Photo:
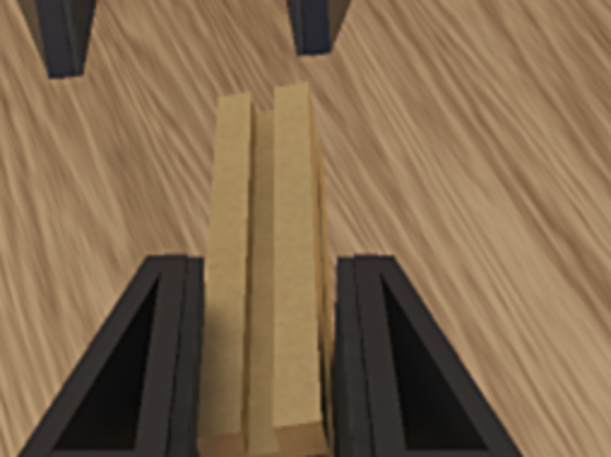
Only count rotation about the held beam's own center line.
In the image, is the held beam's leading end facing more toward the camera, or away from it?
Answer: away
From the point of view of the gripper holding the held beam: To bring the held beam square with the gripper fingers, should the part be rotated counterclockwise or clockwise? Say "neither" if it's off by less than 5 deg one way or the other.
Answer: clockwise
